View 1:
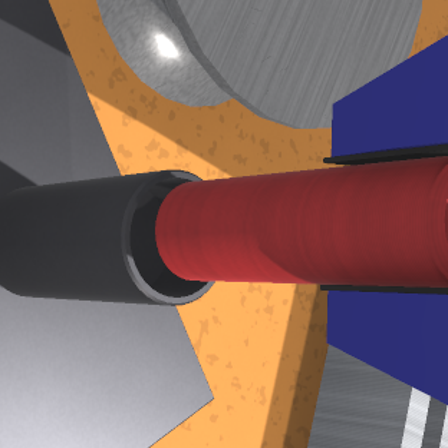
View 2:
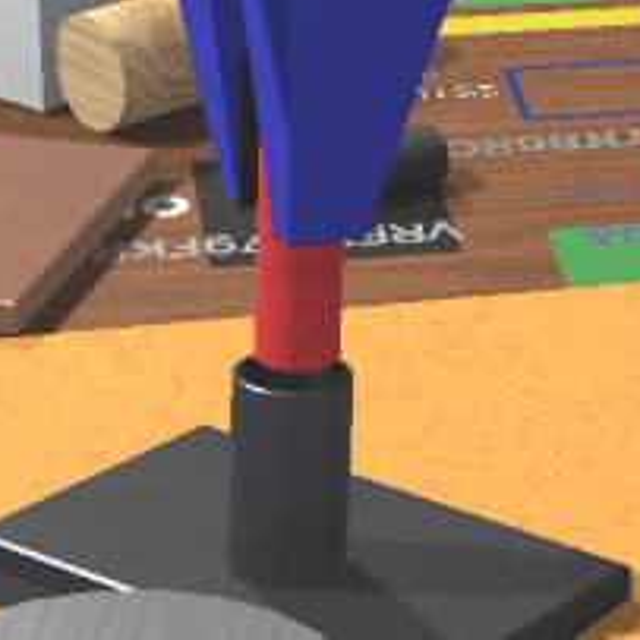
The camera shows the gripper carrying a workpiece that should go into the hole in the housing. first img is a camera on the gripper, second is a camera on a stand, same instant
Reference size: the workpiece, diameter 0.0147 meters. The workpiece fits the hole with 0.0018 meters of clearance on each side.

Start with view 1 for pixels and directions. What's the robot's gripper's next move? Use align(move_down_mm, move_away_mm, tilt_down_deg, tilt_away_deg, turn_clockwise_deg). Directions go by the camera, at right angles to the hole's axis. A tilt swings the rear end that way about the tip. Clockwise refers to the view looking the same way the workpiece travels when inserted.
align(0.9, 0.2, 0, 0, 0)

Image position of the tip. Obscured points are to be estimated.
(188, 231)

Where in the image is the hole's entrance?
(178, 237)

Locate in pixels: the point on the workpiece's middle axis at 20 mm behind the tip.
(313, 226)

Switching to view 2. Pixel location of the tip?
(296, 360)

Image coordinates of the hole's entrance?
(292, 370)

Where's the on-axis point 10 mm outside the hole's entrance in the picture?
(294, 315)

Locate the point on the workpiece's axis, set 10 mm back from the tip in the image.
(298, 304)

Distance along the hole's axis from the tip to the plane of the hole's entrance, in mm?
2 mm

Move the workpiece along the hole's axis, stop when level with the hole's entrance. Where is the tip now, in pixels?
(296, 372)

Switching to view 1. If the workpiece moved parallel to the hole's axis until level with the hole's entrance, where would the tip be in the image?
(177, 231)

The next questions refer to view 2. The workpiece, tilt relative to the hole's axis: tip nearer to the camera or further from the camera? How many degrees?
0°
